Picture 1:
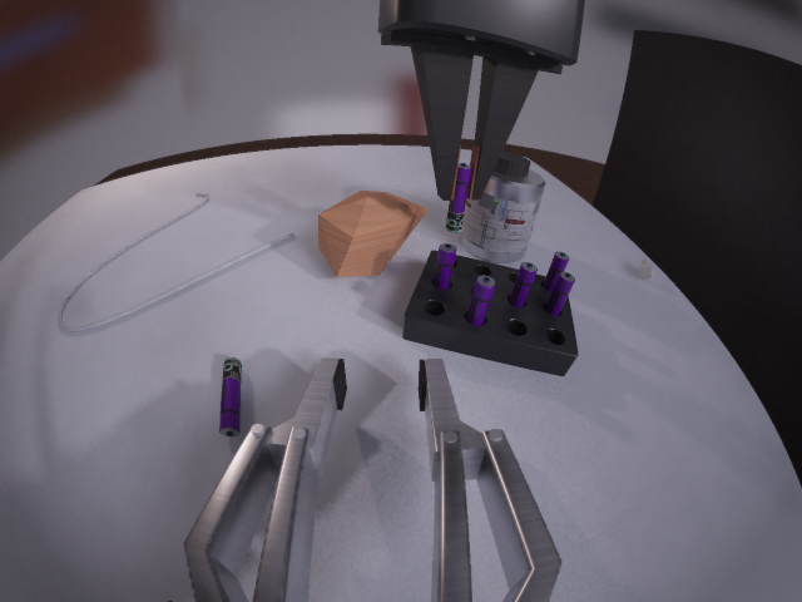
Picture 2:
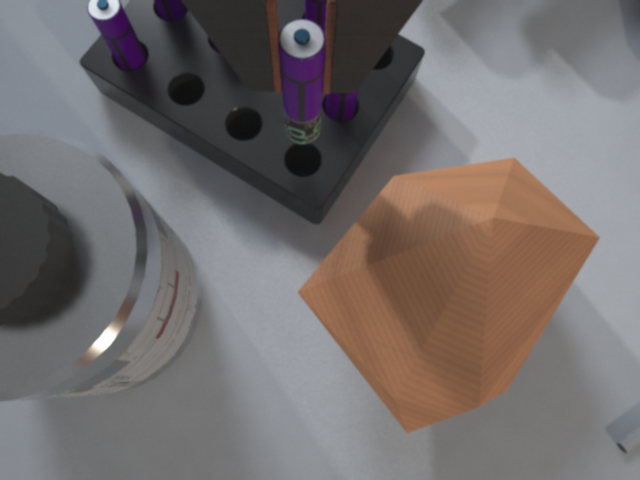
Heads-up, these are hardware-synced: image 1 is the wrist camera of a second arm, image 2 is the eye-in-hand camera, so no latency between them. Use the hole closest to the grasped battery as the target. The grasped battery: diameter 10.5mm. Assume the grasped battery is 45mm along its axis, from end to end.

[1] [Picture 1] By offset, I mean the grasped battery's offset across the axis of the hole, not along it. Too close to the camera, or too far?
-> Too far.
